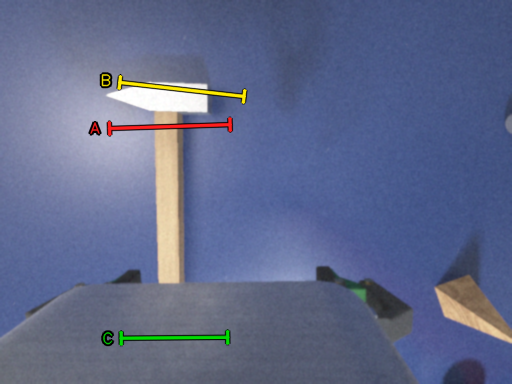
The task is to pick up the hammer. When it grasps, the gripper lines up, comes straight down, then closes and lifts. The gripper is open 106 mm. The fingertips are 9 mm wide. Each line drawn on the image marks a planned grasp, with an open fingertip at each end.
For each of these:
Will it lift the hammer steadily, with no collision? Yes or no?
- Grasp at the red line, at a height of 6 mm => Yes
